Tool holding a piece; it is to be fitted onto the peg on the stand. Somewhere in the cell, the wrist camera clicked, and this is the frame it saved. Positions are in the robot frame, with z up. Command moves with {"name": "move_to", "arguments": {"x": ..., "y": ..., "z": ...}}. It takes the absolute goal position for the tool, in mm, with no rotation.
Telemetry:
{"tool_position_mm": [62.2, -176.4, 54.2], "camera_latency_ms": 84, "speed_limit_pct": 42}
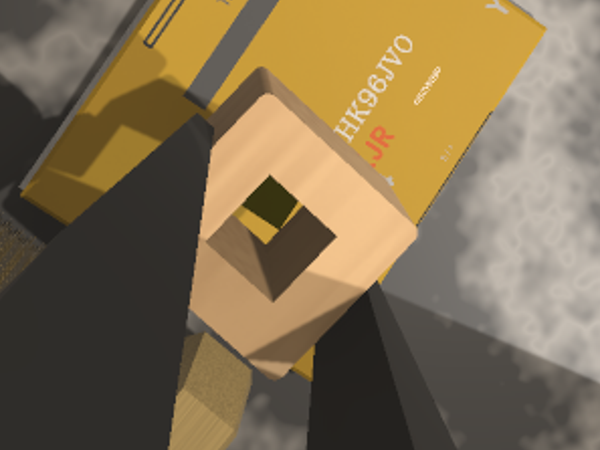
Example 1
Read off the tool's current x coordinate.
62.2 mm
